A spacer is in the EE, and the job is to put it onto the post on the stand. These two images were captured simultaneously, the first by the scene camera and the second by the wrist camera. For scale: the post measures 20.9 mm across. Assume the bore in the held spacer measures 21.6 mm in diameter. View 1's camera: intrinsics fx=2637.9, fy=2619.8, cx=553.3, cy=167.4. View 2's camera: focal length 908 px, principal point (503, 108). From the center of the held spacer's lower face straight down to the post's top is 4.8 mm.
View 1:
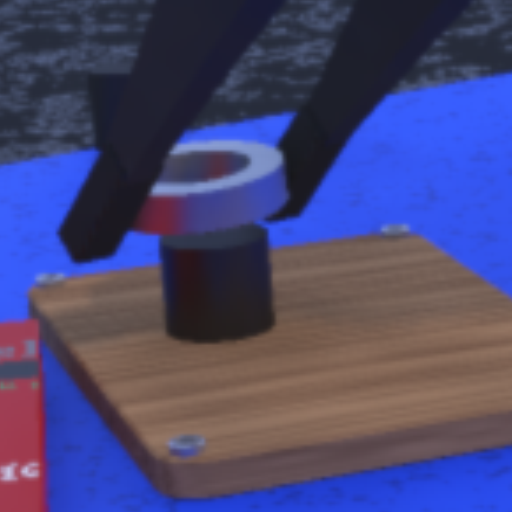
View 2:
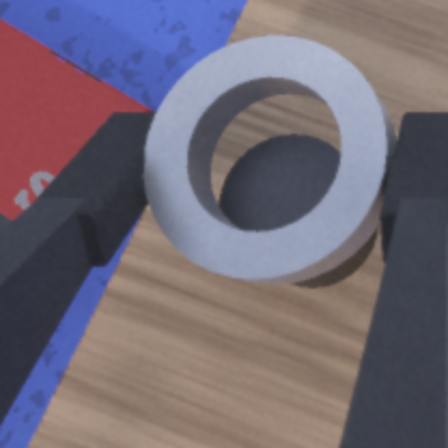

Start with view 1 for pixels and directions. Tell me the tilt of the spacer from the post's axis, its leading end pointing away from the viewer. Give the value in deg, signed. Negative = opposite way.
4
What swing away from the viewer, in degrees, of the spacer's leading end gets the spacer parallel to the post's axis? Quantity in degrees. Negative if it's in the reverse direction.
-4
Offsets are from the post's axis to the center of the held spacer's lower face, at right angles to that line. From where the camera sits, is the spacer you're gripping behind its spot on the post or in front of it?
Behind
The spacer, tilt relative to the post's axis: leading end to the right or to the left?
Right
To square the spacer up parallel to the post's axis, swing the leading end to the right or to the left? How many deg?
Left, 2°
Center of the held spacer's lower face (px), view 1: (199, 207)
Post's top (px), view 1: (213, 235)
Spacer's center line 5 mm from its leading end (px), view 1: (196, 182)
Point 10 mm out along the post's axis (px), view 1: (209, 184)
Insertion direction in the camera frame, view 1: [0.04, 0.97, 0.23]
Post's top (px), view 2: (288, 201)
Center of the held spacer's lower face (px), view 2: (283, 165)
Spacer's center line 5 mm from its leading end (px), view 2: (271, 157)
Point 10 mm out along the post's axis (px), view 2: (270, 186)
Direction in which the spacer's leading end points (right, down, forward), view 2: [0.09, 0.28, 0.96]
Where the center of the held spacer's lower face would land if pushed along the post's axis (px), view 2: (291, 173)
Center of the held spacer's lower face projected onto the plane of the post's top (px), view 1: (201, 231)
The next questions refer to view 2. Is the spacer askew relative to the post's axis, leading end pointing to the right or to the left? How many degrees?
Right, 4°
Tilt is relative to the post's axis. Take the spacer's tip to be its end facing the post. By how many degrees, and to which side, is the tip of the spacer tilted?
4° to the right
